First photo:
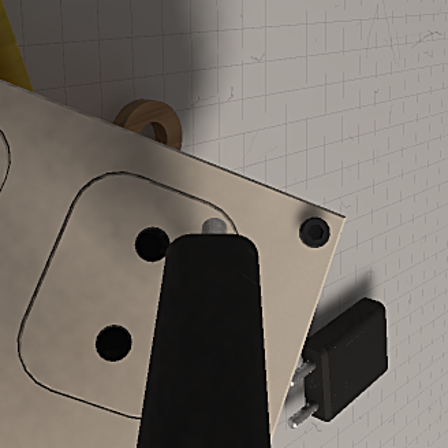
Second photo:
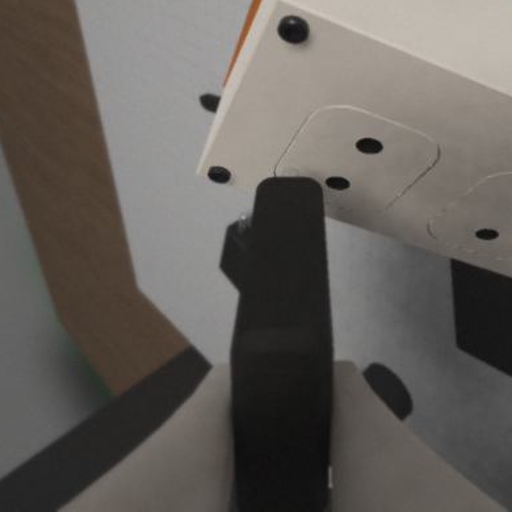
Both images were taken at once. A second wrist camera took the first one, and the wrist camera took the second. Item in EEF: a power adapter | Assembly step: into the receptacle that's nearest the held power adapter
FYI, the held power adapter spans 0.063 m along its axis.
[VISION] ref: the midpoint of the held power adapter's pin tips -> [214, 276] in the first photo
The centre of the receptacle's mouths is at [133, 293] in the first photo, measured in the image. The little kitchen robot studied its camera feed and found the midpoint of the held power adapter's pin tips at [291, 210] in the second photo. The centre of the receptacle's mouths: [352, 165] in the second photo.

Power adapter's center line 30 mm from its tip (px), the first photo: [210, 389]
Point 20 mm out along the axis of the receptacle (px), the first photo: [138, 296]
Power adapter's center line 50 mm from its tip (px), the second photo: [284, 370]
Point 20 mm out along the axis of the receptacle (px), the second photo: [343, 238]
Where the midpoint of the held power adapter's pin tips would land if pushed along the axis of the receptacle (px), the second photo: [300, 165]
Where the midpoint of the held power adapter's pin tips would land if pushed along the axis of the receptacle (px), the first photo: [204, 276]
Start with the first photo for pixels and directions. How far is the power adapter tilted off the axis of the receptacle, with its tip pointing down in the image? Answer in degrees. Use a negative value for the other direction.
-30
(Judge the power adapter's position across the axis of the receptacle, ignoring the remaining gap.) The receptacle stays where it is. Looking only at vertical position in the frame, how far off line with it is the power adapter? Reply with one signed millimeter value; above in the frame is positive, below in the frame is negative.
+3.0 mm
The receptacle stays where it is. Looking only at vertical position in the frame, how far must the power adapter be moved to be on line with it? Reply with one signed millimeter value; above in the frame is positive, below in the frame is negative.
-3.0 mm
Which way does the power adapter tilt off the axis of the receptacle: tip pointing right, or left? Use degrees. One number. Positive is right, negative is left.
8
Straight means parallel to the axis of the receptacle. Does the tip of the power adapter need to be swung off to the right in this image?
No.
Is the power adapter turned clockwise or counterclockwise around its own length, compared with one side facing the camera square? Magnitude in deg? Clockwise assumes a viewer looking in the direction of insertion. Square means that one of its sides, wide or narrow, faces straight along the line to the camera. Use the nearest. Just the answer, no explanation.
Counterclockwise, 2 deg
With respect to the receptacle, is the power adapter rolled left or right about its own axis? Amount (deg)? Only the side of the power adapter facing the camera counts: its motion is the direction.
Left, 23 deg
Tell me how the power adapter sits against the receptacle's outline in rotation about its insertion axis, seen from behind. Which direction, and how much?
Counterclockwise, 23 degrees
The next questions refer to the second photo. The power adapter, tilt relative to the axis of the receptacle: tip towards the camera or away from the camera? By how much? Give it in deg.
Away, 31 deg
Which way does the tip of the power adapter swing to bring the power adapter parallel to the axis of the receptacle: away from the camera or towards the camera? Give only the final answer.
Towards
